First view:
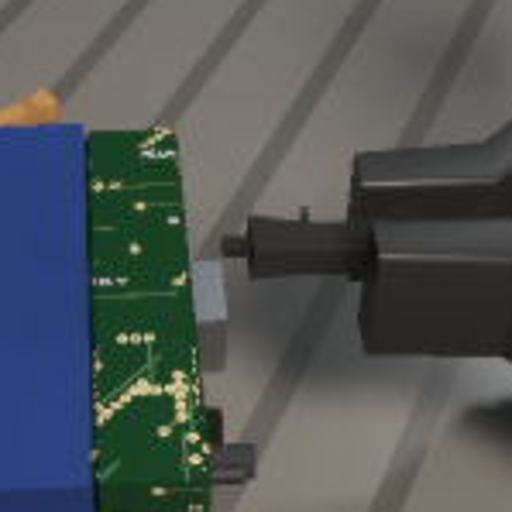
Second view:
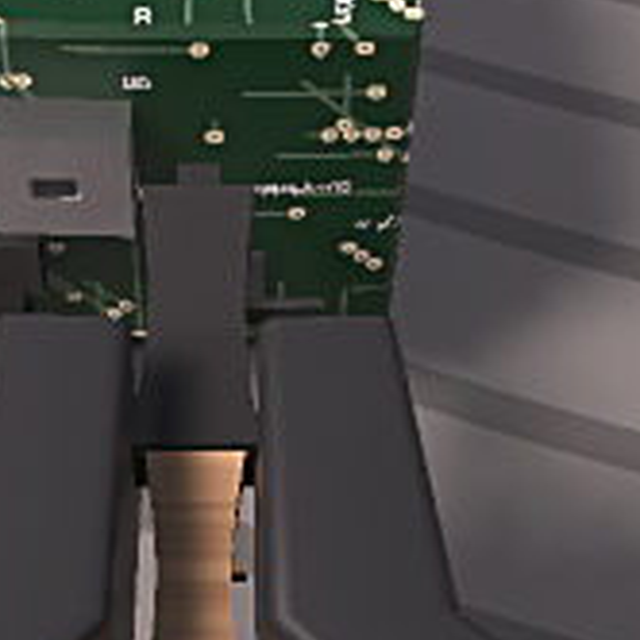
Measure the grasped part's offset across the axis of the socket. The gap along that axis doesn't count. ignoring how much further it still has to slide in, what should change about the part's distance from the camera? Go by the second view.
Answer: make it farther
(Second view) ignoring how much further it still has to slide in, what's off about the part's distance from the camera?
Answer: it's too close
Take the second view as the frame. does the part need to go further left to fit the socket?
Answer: yes
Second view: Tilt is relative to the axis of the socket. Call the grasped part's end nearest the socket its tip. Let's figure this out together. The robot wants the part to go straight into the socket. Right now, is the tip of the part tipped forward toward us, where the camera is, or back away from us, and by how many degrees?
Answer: Forward toward us, 4 degrees.
